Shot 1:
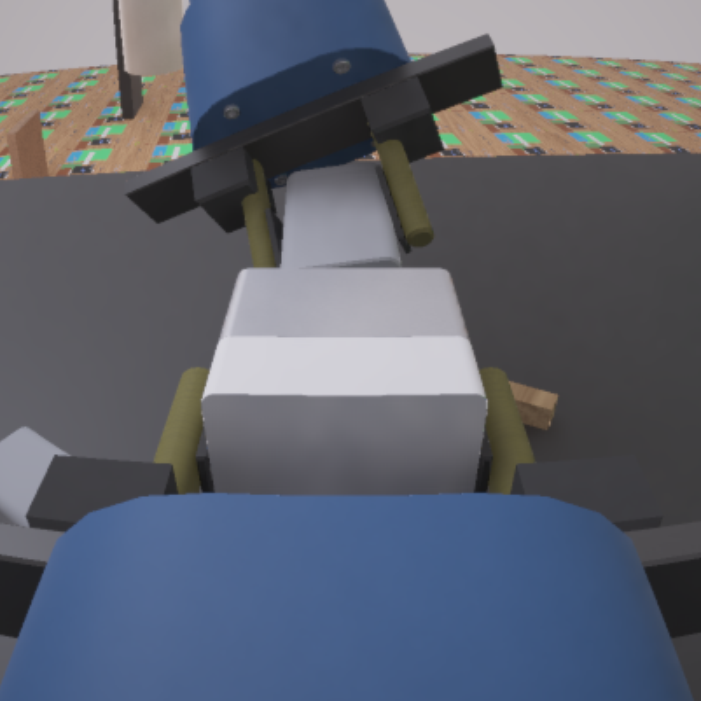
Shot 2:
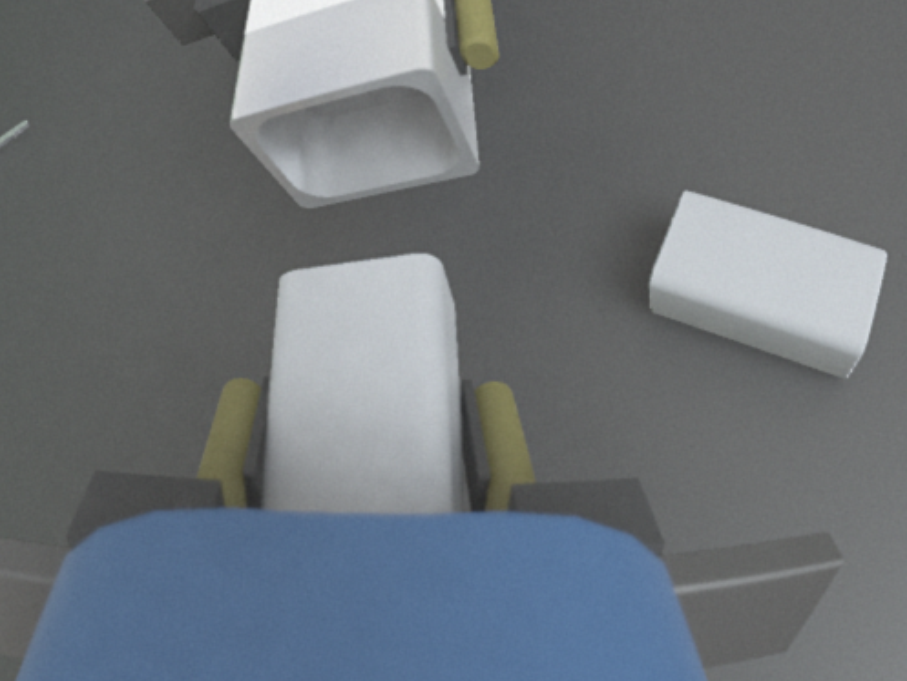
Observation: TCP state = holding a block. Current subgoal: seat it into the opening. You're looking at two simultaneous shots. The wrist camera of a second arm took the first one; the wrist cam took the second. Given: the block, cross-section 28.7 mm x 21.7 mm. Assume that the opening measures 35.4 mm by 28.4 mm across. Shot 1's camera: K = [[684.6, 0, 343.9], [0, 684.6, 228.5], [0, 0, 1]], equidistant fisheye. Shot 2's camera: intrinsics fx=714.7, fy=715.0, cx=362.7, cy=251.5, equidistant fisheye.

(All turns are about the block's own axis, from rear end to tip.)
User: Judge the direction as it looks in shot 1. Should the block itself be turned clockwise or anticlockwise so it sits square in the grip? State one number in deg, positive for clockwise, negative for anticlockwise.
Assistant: -15
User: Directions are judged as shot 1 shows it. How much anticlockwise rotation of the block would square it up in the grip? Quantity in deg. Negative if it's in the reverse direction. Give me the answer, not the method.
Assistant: 15
